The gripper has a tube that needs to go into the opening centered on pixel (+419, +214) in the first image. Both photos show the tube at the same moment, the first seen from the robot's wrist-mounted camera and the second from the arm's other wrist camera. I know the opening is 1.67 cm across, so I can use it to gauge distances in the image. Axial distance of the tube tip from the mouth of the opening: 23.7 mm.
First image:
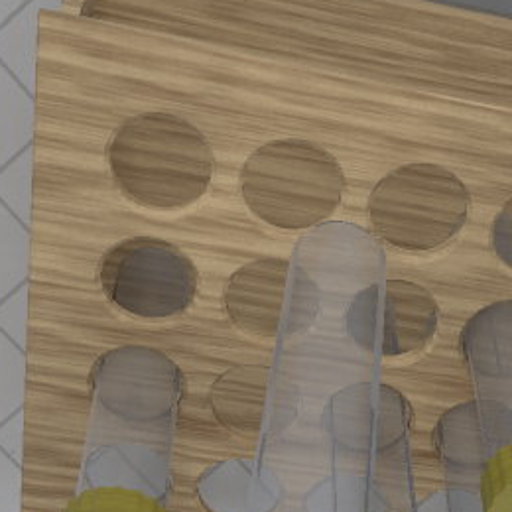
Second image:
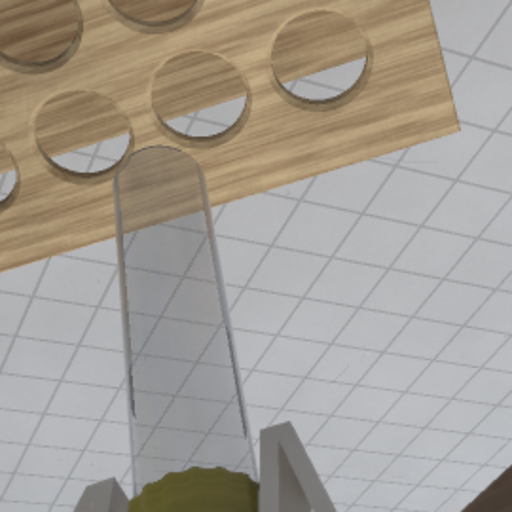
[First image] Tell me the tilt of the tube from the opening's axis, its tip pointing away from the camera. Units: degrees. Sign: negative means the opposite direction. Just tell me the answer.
1

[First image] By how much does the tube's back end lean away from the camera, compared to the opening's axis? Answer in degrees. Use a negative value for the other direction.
-1

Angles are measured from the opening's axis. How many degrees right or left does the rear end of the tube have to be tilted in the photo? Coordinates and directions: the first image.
5° right.

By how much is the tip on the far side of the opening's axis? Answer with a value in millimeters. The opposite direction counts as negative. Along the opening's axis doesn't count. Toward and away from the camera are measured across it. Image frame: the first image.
-5.4
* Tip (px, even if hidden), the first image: (339, 262)
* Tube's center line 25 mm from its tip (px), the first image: (328, 347)
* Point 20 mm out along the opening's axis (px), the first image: (427, 272)
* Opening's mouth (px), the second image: (81, 137)
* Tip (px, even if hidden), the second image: (159, 186)
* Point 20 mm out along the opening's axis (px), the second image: (73, 195)
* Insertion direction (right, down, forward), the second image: [-0.07, -0.69, 0.72]
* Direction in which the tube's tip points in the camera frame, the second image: [-0.15, -0.67, 0.73]
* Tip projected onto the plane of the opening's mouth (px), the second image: (162, 117)
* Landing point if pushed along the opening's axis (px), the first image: (335, 193)
